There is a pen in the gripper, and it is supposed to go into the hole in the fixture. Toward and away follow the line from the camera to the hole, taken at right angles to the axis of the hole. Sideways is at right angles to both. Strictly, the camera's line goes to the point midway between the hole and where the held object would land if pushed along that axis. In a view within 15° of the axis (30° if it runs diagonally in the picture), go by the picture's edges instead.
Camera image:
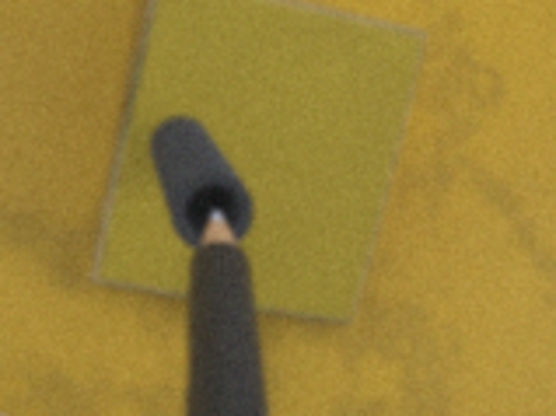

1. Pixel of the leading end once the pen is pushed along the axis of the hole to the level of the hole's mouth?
[212, 207]
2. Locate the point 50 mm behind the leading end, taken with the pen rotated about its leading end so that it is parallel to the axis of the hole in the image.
[265, 312]
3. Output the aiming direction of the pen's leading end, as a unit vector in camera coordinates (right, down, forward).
[0.00, -0.29, 0.96]
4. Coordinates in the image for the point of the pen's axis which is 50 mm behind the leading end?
[224, 355]
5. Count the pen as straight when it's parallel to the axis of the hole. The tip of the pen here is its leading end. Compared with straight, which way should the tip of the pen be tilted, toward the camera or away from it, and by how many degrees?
Away from the camera, 4°
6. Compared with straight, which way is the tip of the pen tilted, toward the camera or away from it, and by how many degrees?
Toward the camera, 4°
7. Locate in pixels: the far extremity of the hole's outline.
[224, 236]
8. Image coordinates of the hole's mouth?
[212, 212]
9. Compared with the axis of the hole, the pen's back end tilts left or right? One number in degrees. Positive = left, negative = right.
9
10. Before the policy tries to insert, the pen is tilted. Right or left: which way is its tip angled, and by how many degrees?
Right, 9 degrees
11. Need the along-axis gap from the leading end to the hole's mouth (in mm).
5.4 mm
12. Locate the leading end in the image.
[216, 214]
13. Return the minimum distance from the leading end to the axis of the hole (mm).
1.1 mm
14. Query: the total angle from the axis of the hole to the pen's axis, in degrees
10°
